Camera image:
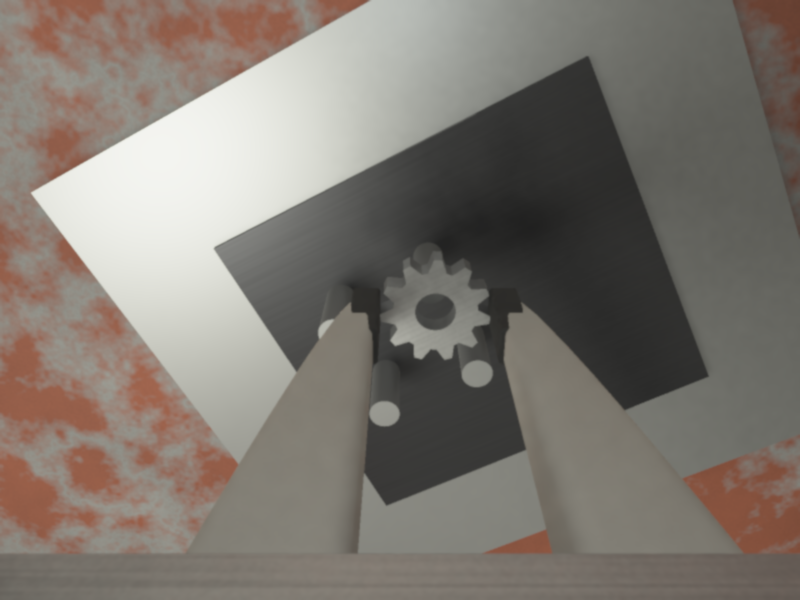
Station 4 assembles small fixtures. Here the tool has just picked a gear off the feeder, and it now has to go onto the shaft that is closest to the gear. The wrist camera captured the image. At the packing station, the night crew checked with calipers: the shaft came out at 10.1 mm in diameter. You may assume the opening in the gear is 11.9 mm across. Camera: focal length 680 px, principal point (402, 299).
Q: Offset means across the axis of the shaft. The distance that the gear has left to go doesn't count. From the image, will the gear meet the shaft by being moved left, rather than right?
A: Yes
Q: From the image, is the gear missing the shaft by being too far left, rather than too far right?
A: No
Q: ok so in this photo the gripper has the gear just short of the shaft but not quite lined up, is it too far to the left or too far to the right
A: too far to the right
